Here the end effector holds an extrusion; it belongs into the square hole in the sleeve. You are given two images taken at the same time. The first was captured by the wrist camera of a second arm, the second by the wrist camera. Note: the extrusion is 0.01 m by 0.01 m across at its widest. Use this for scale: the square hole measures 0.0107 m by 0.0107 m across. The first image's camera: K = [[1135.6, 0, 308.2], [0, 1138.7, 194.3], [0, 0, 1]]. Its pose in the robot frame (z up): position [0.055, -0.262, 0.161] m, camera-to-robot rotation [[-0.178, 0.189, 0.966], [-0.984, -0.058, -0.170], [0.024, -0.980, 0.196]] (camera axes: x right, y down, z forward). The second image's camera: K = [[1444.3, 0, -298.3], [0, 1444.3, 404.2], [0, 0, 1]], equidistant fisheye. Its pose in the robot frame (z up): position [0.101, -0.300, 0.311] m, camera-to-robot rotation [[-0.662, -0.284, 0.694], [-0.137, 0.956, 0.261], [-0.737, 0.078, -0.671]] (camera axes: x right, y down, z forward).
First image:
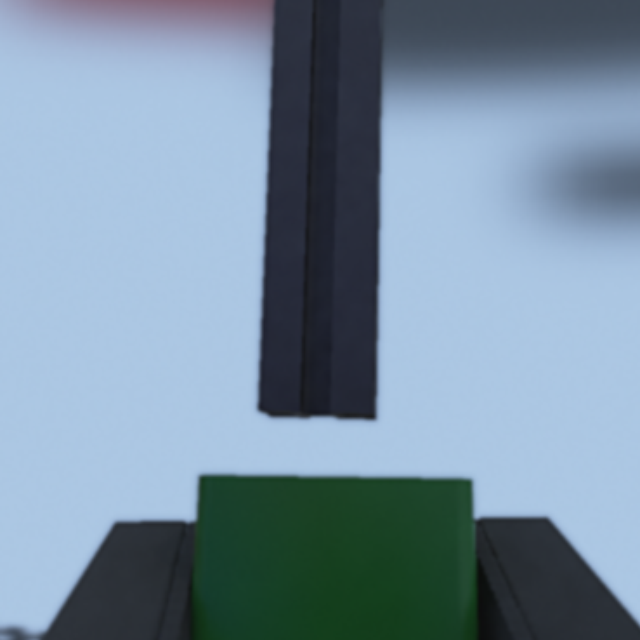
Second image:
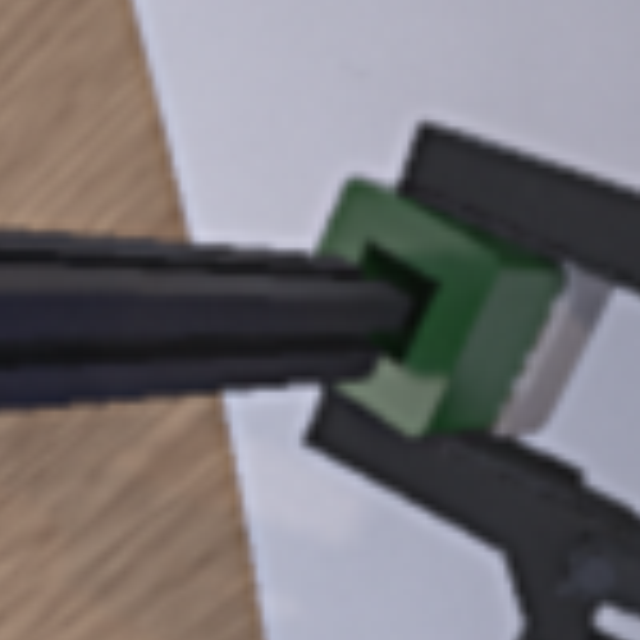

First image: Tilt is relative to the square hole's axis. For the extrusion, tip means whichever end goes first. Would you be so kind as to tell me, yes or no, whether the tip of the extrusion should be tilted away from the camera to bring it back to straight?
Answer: No
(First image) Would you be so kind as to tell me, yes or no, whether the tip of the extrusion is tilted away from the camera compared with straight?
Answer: Yes
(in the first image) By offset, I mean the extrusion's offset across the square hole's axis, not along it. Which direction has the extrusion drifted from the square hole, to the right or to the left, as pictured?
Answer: It has drifted to the left.
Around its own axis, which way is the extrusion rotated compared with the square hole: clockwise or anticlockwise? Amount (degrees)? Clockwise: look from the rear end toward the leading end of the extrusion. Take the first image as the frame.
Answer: Clockwise, 2°
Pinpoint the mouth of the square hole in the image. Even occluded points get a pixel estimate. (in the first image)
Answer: (338, 486)
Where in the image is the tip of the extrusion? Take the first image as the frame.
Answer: (319, 415)
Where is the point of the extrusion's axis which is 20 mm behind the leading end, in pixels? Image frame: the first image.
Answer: (325, 198)
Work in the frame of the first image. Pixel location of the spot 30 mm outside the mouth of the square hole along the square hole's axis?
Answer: (341, 166)
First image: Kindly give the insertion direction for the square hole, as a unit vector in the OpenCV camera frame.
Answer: [-0.02, 0.95, -0.32]
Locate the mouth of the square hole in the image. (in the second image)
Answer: (384, 302)
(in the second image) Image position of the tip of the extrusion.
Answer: (355, 317)
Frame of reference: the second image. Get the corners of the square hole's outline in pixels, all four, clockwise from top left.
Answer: (367, 237), (441, 282), (400, 369), (329, 322)
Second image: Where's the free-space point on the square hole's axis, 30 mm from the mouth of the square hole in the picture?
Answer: (241, 293)
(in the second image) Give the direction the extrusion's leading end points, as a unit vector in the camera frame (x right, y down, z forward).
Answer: [0.77, -0.05, 0.64]
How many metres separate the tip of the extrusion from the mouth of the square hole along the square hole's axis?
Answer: 0.0061 m
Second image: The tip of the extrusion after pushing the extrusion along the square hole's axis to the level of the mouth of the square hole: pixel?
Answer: (381, 318)
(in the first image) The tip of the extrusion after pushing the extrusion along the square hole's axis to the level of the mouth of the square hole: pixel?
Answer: (318, 486)
